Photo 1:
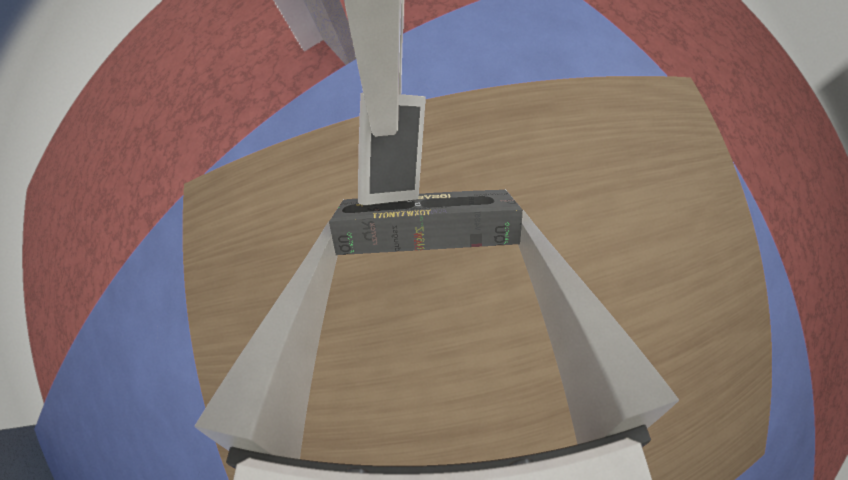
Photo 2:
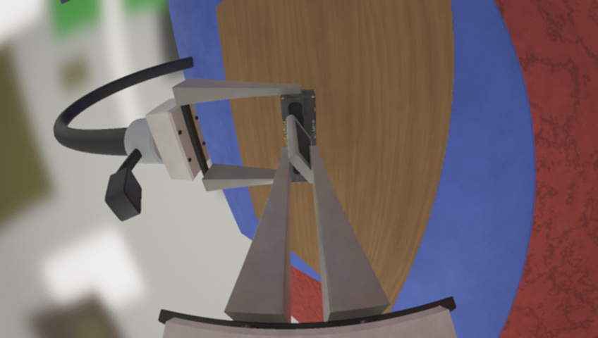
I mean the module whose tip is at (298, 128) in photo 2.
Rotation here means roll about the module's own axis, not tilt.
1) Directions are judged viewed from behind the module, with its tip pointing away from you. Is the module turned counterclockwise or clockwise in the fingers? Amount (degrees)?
counterclockwise, 30°
